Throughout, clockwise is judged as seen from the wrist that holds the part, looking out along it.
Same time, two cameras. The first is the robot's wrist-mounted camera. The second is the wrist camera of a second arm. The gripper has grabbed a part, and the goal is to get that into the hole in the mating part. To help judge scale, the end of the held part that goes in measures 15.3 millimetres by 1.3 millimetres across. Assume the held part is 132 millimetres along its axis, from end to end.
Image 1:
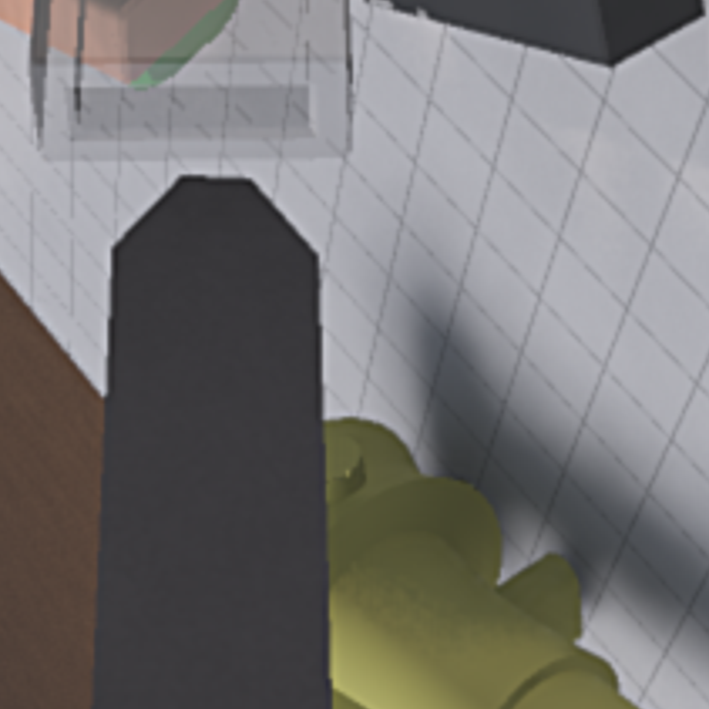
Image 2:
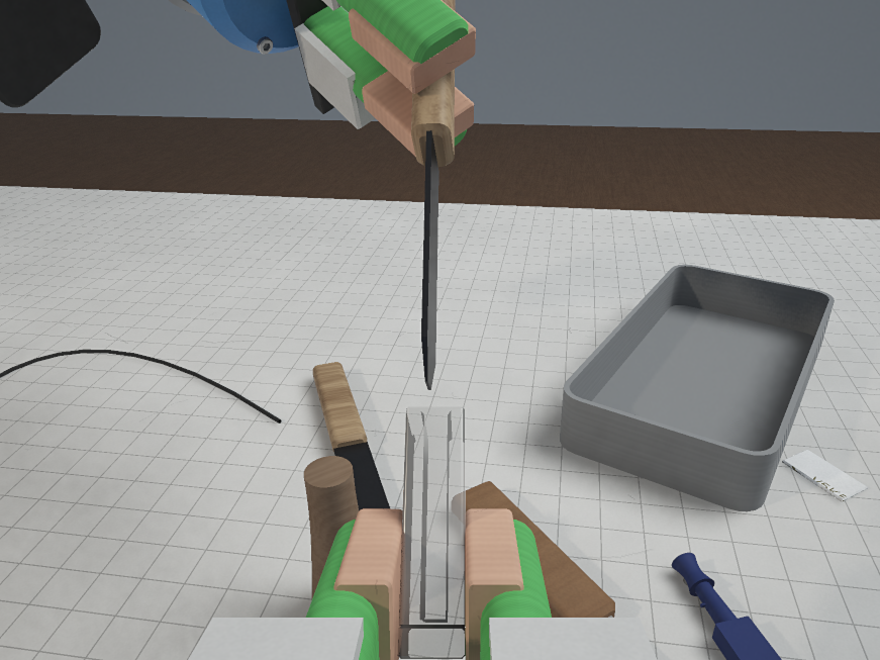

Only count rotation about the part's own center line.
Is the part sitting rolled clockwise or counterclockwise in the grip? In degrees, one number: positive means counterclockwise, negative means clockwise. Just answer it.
-4.5
